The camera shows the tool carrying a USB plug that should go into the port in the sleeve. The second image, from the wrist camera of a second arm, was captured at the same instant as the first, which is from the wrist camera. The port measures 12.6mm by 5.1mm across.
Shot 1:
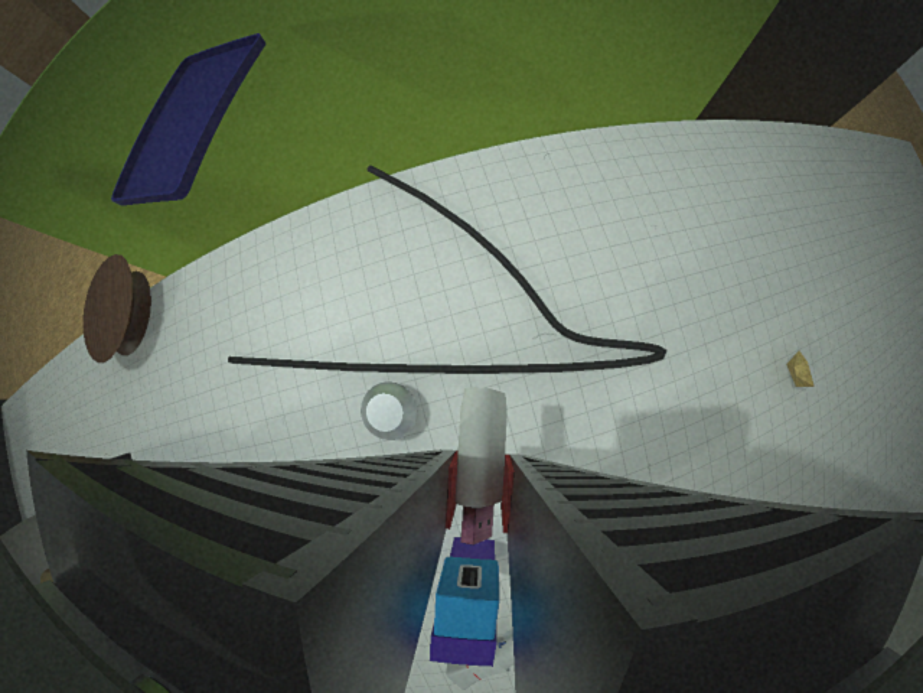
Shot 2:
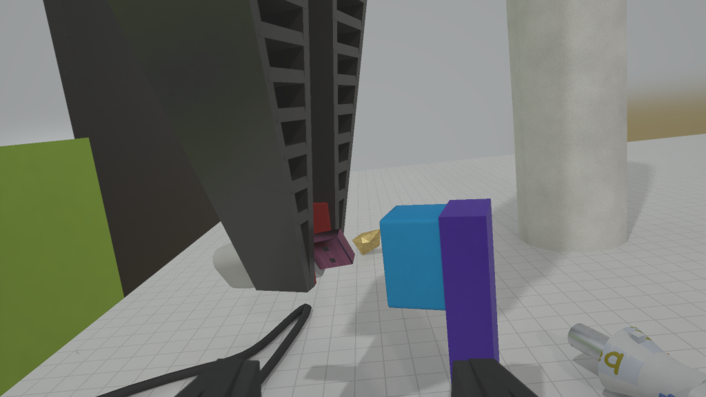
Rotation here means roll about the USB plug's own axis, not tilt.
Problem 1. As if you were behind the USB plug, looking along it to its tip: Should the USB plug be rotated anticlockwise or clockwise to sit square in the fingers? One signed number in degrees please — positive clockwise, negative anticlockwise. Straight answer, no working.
-28.3
